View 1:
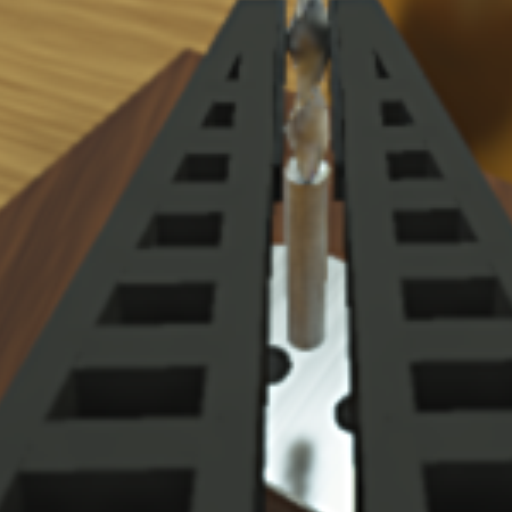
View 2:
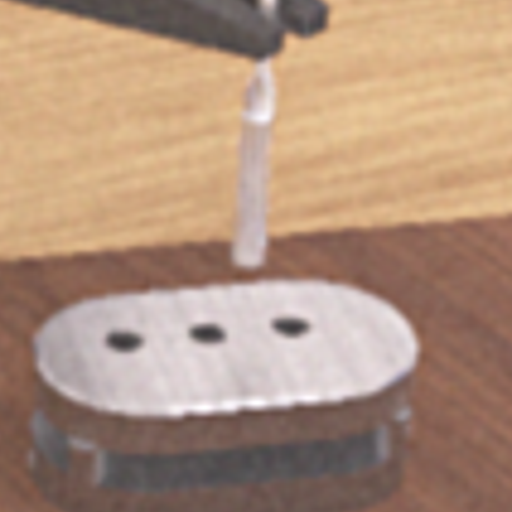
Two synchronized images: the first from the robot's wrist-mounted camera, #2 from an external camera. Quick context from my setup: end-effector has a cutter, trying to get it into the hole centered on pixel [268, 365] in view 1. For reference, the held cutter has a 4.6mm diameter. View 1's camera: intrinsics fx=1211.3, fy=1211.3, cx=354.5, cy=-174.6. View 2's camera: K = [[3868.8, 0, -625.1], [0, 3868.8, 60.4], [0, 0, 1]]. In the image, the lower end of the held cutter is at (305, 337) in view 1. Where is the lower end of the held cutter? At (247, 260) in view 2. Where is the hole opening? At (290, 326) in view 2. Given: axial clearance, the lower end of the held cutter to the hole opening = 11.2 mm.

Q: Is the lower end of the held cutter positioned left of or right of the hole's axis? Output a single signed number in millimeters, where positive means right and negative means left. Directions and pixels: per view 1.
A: 4.5
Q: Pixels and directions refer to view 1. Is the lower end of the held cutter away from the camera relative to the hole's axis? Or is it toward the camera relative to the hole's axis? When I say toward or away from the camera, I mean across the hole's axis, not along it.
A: Toward
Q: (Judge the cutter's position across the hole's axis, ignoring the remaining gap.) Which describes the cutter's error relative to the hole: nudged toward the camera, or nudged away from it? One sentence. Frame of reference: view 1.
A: It's nudged toward the camera.
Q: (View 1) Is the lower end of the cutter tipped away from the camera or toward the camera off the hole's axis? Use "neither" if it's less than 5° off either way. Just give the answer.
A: neither
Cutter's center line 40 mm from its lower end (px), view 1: (307, 59)
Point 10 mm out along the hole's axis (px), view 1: (267, 308)
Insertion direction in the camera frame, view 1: [-0.02, 0.88, 0.47]
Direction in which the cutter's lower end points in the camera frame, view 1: [-0.02, 0.89, 0.46]
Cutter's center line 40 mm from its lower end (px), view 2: (263, 27)
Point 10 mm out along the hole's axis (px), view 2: (294, 270)
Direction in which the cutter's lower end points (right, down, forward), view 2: [0.05, 0.87, 0.49]
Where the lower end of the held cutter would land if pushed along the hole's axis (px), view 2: (243, 323)
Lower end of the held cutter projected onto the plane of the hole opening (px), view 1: (305, 402)
